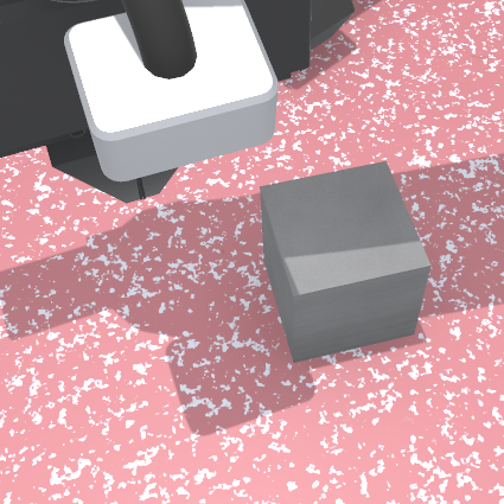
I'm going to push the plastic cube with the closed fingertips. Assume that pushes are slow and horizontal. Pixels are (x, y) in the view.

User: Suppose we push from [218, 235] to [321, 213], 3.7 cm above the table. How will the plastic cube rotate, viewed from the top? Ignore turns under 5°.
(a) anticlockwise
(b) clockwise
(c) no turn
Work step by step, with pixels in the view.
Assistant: In the view, it goes mostly right.
The center of mass is at [339, 262]. Projected to the push's height, it's at [340, 246].
The push's line passes above the center of mass.
Pushing right, above the center of mass, turns it clockwise.
Answer: b
